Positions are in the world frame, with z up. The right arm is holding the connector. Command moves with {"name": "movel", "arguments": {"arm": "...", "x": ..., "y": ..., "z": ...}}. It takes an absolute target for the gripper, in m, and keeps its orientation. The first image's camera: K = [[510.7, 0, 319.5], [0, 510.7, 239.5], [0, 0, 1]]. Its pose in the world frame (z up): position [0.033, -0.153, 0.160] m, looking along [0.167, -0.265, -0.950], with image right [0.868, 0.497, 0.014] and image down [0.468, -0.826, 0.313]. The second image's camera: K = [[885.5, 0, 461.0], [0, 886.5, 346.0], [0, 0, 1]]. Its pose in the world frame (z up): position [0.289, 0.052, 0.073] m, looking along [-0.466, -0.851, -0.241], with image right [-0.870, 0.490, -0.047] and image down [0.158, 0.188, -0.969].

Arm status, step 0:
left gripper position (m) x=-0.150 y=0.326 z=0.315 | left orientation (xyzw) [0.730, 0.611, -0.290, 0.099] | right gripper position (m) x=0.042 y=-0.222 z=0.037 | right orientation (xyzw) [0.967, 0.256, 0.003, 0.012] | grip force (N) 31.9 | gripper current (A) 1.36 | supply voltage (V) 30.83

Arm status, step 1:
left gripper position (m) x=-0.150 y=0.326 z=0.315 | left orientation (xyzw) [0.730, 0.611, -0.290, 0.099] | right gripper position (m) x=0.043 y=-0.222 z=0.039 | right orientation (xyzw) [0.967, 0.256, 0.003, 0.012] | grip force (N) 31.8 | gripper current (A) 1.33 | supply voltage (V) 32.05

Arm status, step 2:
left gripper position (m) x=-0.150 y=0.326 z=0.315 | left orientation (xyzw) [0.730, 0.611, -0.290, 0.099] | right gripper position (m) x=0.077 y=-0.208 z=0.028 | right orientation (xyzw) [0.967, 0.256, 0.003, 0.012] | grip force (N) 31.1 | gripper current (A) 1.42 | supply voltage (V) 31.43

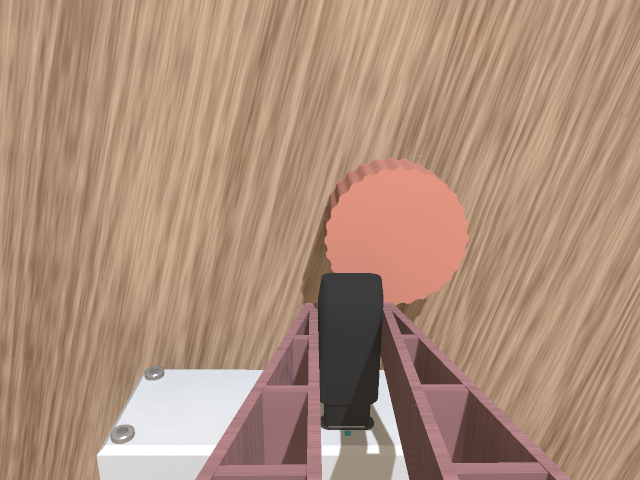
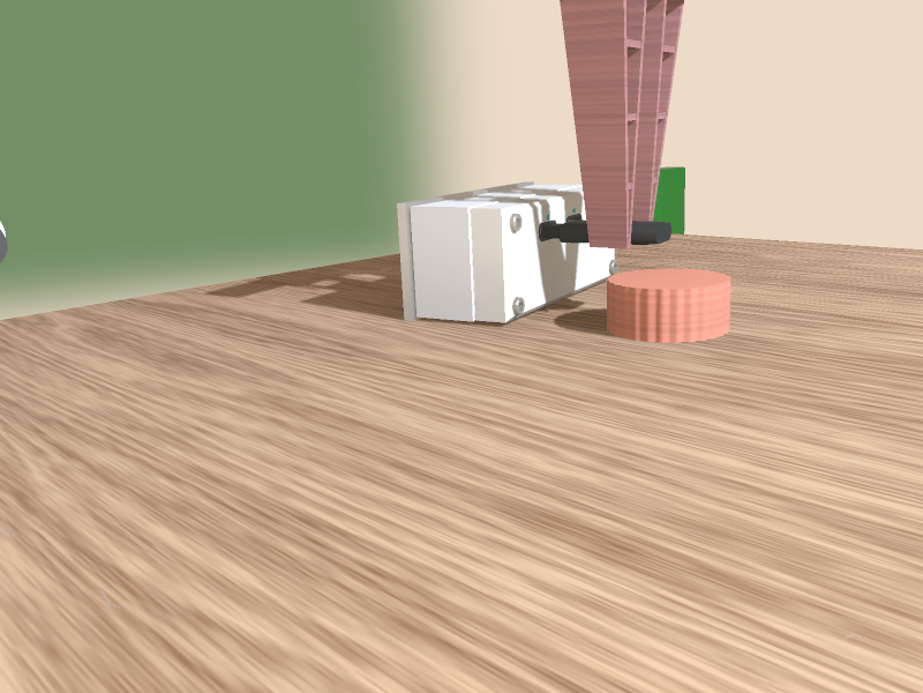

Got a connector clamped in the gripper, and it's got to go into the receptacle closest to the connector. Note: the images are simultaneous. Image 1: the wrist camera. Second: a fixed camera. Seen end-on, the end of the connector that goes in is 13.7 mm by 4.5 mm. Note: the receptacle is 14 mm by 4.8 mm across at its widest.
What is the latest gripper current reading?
1.42 A
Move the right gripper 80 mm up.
{"name": "movel", "arguments": {"arm": "right", "x": 0.077, "y": -0.208, "z": 0.108}}
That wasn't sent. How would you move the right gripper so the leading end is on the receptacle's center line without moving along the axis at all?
{"name": "movel", "arguments": {"arm": "right", "x": 0.077, "y": -0.208, "z": 0.028}}
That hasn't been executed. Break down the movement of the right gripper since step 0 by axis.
x=0.035 y=0.014 z=-0.009
